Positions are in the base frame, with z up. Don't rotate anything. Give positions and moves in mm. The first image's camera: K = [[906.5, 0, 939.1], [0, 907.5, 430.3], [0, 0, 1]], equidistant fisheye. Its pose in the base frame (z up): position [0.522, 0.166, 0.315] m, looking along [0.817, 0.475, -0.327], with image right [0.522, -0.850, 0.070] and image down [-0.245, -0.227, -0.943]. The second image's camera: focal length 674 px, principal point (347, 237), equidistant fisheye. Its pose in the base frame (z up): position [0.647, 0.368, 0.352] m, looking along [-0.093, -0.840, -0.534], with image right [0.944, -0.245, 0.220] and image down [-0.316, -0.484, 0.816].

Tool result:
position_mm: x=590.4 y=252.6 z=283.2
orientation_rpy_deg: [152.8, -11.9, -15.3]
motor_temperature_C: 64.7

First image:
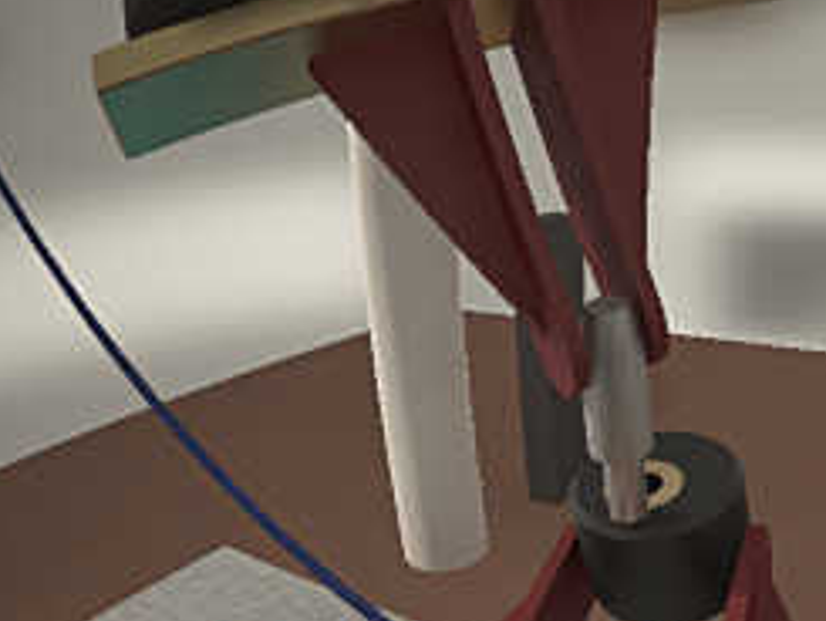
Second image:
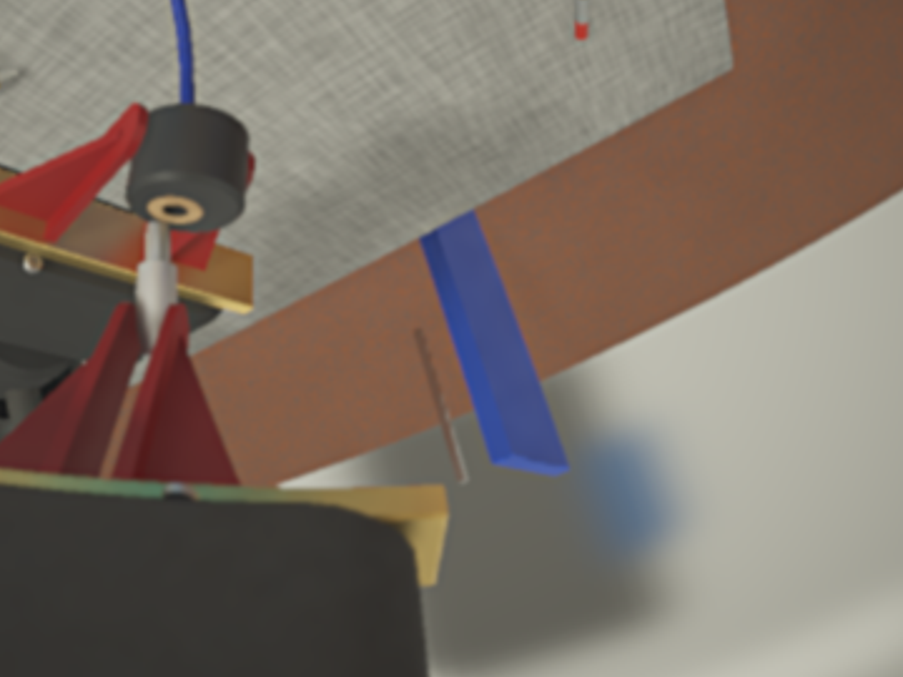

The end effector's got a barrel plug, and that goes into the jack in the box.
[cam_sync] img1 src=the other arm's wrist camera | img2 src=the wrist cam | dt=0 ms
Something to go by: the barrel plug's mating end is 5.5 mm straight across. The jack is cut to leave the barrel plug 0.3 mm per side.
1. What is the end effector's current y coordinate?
252.6 mm
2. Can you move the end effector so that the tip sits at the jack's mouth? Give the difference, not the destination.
x=6.2 y=4.2 z=1.5
